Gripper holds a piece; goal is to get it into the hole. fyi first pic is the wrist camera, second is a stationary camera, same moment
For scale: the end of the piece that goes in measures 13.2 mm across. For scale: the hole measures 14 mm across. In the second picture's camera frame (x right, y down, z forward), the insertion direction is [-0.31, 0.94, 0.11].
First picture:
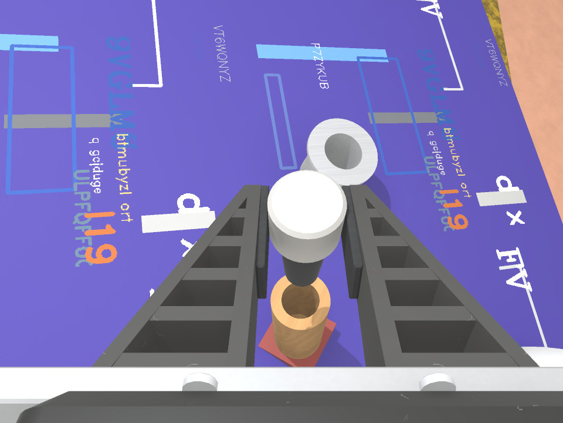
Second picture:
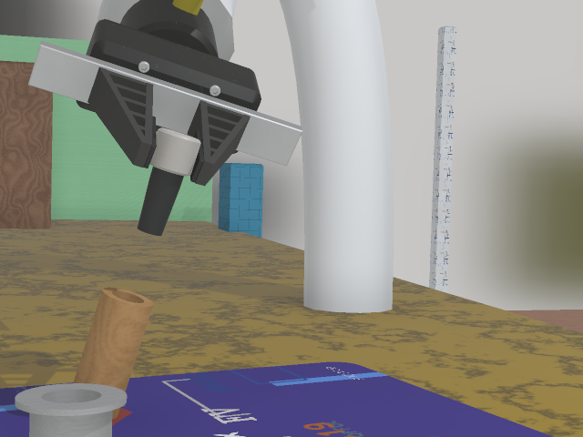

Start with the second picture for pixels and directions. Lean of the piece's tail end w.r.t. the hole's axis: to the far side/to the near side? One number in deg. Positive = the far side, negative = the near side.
0.0

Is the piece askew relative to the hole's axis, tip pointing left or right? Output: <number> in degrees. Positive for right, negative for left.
0.1

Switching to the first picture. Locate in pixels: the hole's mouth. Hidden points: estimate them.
[300, 299]

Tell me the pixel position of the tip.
[301, 270]

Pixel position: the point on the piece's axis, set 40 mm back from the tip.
[306, 207]

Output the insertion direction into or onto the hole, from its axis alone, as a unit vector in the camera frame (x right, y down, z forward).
[0.00, 0.49, 0.87]

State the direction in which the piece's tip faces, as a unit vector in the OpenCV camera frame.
[0.00, 0.49, 0.87]

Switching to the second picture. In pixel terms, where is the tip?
[149, 231]

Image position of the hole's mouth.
[128, 296]

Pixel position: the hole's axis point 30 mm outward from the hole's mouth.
[149, 229]

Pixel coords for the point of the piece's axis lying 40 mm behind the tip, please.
[178, 140]

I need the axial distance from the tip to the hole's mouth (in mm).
29.2 mm

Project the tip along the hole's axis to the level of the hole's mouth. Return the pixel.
[128, 297]

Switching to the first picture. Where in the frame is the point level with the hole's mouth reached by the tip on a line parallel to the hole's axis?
[299, 299]
